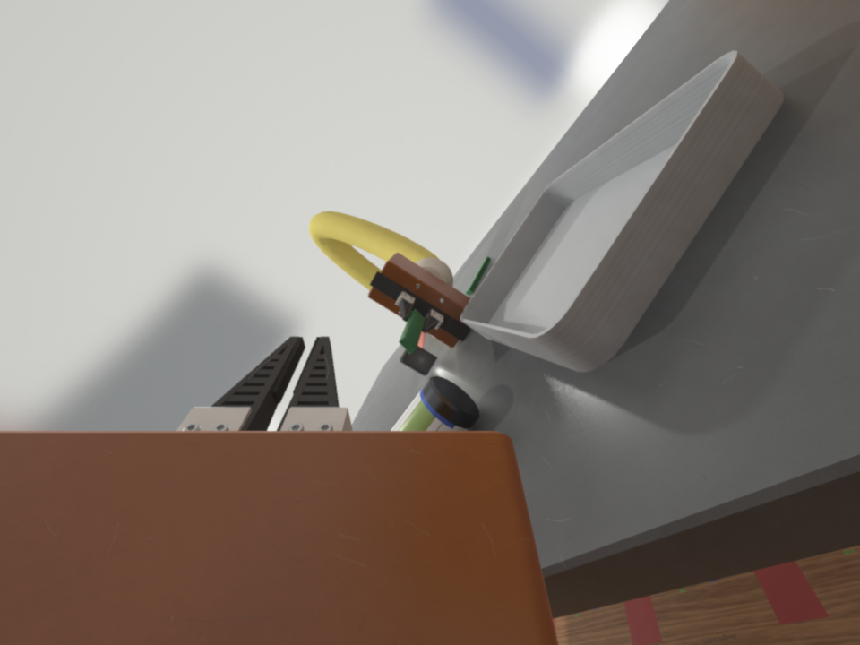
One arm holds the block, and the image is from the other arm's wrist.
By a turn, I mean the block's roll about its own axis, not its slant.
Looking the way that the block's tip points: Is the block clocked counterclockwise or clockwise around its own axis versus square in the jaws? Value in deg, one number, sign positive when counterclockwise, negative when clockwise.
+17.3

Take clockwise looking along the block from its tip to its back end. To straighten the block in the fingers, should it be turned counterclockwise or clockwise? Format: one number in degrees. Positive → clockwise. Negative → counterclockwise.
-17.3

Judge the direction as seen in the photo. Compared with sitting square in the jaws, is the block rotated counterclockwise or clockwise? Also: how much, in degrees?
Clockwise, 17.3 degrees
